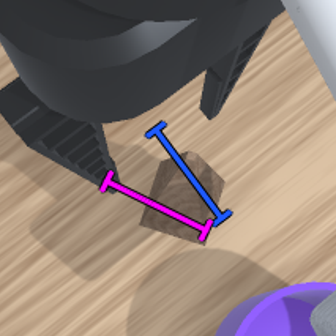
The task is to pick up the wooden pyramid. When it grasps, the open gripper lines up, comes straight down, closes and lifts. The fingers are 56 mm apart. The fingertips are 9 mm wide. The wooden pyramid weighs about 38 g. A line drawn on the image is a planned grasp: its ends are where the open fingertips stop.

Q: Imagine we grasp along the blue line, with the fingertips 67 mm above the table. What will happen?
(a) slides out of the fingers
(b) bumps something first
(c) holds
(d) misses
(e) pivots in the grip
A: c
